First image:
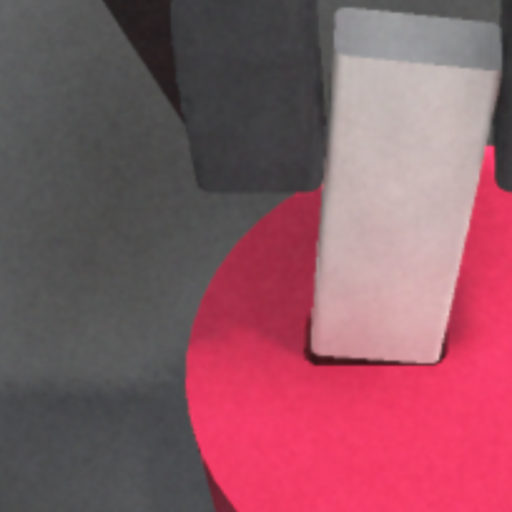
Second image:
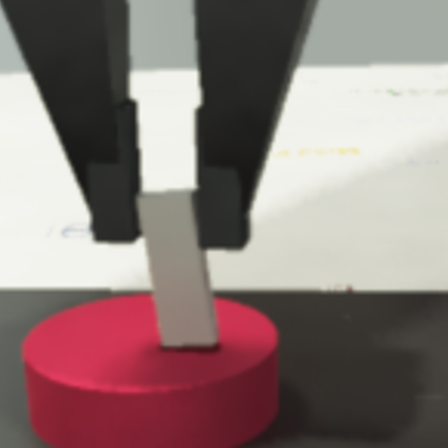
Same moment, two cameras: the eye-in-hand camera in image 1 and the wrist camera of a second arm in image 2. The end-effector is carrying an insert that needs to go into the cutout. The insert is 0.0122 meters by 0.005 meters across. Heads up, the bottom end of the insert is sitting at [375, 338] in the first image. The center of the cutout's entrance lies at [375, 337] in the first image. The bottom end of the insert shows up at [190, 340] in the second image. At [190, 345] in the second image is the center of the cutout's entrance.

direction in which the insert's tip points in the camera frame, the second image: [0.14, 0.93, 0.35]
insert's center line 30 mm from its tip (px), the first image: [414, 73]
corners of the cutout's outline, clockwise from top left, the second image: [164, 338], [224, 342], [217, 353], [155, 349]
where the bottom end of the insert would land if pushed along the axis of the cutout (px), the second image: [191, 344]
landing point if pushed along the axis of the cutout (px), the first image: [376, 344]
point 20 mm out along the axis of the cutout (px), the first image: [369, 176]
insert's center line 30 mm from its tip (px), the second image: [168, 205]

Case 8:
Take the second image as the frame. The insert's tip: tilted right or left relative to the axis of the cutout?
right

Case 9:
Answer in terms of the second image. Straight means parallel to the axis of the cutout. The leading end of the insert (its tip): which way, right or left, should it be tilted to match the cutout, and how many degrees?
Left, 7°
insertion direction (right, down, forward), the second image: [0.03, 0.93, 0.38]
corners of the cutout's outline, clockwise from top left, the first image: [305, 310], [445, 310], [446, 363], [303, 363]

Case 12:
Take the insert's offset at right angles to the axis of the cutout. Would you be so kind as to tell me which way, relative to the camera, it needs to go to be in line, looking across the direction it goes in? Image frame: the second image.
Toward the camera

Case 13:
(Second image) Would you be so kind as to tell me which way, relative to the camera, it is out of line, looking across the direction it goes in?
Away from the camera

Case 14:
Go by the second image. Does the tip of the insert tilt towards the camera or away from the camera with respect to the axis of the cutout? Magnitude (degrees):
towards, 2°

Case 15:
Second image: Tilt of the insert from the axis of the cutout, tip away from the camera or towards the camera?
towards

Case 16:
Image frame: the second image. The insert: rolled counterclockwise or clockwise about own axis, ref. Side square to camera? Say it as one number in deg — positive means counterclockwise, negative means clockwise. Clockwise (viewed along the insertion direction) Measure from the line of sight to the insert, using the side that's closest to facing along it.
-19

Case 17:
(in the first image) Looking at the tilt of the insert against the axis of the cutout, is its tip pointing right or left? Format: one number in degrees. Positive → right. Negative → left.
-7

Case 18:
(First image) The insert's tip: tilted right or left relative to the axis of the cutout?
left
